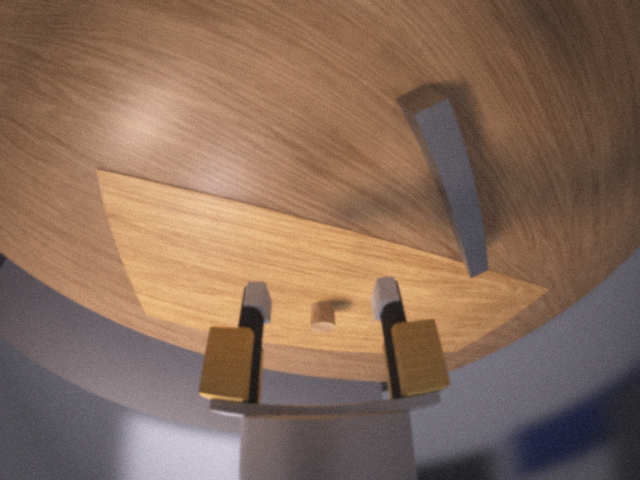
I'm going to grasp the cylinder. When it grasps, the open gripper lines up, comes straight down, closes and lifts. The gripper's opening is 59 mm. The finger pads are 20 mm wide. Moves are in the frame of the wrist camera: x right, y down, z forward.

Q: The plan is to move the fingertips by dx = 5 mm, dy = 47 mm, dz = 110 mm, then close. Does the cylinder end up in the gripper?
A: Yes

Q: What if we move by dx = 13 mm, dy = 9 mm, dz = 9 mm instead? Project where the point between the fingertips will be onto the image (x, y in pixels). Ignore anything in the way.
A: (342, 302)

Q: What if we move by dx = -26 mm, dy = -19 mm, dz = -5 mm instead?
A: (273, 258)
